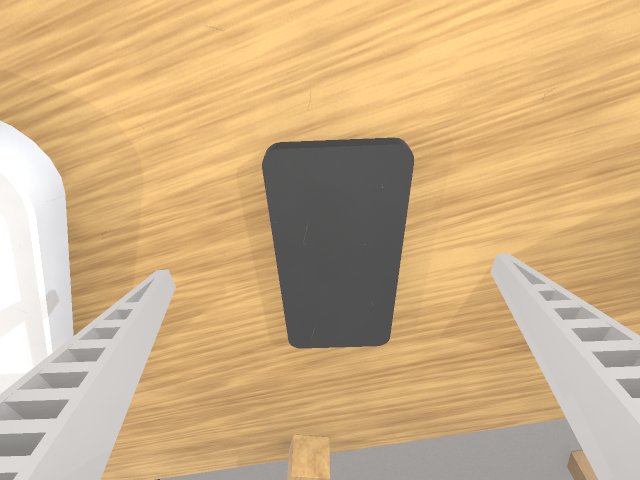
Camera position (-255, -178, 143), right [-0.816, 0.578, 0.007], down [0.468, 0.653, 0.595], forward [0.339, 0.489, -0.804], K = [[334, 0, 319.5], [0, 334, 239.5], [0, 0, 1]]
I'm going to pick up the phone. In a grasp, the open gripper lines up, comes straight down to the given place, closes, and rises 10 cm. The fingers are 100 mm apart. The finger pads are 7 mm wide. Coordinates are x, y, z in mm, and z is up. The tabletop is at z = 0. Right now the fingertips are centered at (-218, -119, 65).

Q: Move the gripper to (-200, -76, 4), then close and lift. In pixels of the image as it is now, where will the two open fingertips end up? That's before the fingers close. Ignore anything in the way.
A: (251, 262) and (437, 253)

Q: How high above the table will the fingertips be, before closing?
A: 4 mm

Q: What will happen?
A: It's held firmly, and lifts cleanly.

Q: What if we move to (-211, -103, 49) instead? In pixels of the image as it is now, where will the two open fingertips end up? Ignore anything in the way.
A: (207, 281) and (470, 269)
